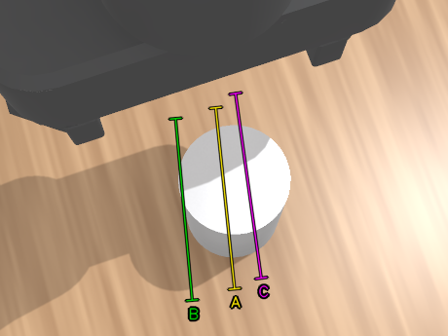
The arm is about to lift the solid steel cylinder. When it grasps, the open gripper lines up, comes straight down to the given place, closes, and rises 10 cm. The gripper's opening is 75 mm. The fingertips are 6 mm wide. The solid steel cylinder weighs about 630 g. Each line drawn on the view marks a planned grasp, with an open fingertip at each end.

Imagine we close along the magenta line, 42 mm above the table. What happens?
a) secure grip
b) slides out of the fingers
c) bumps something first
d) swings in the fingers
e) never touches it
a
